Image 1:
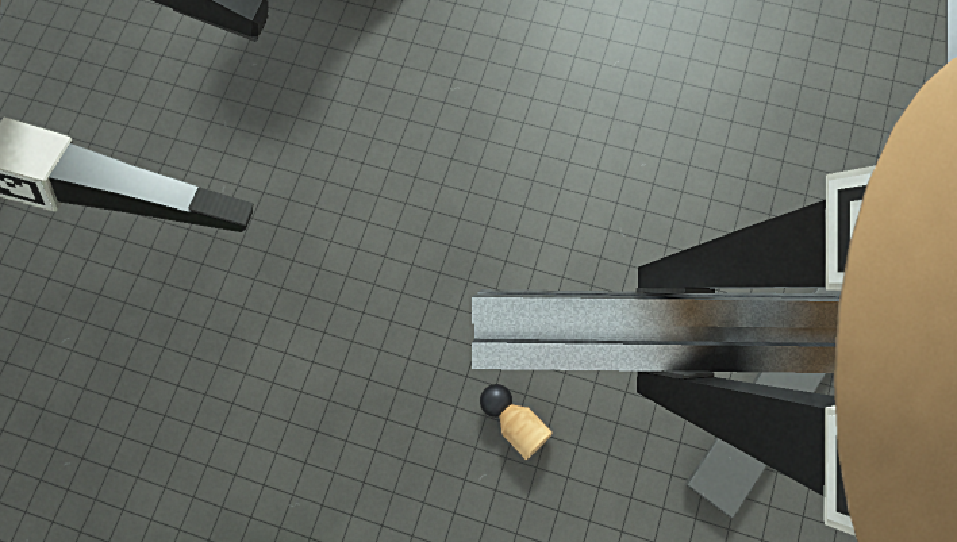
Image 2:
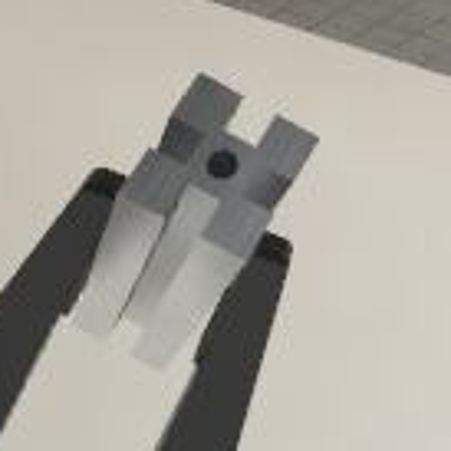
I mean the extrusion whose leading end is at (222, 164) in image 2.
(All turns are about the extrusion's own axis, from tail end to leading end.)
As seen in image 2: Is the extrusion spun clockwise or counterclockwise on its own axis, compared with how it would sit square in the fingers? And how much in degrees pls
clockwise, 7°
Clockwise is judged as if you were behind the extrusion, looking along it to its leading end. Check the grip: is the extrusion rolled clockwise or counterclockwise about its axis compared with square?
counterclockwise
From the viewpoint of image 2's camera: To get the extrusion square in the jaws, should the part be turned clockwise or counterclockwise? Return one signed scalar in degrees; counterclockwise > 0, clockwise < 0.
7
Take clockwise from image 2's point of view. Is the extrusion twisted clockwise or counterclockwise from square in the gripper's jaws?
clockwise
